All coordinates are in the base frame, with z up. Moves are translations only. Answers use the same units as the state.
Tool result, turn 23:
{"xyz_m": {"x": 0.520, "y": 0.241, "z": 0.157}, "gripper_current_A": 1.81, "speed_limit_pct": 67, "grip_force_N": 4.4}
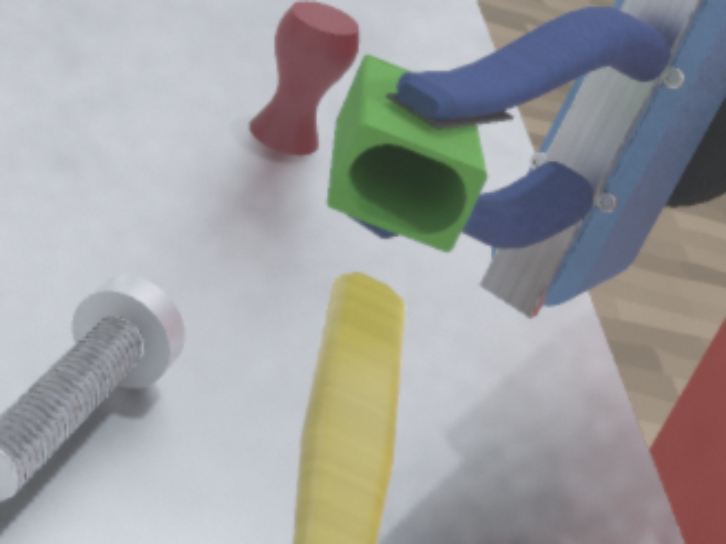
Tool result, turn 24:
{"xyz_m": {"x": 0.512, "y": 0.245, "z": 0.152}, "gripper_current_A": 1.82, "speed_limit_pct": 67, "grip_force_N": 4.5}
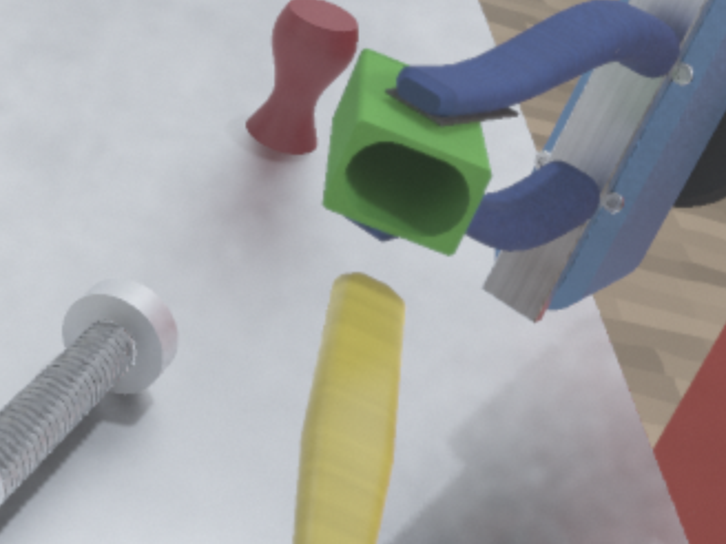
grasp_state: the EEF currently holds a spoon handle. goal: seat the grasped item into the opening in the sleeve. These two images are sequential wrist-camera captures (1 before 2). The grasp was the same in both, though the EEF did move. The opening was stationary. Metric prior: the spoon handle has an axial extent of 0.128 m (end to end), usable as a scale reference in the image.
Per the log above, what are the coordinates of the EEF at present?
{"x": 0.512, "y": 0.245, "z": 0.152}
